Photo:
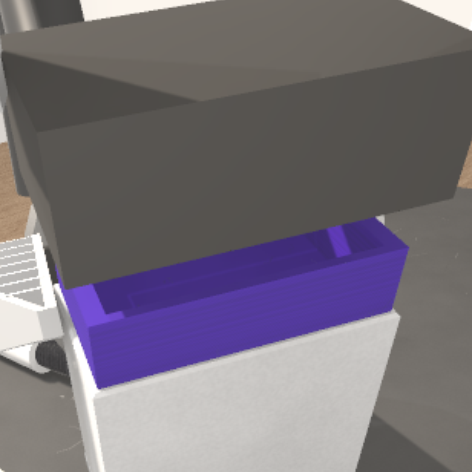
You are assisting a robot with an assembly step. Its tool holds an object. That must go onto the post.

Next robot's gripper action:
It's lined up and straight, so guide it straight on.
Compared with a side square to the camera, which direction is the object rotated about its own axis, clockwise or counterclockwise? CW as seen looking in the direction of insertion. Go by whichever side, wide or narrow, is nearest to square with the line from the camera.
Counterclockwise
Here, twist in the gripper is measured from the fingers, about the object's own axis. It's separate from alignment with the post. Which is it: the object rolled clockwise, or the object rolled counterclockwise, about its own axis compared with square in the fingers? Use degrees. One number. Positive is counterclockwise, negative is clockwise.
18.3
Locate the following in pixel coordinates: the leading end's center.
(221, 185)
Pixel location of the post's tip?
(218, 235)
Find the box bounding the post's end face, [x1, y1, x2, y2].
[47, 166, 409, 327]
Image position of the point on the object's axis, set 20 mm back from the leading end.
(225, 46)
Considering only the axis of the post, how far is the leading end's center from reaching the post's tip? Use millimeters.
8.8 mm
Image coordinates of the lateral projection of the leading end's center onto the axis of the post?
(220, 186)
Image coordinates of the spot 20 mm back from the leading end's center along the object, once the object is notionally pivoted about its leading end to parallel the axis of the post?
(225, 46)
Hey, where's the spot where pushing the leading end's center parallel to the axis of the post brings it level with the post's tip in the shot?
(219, 234)
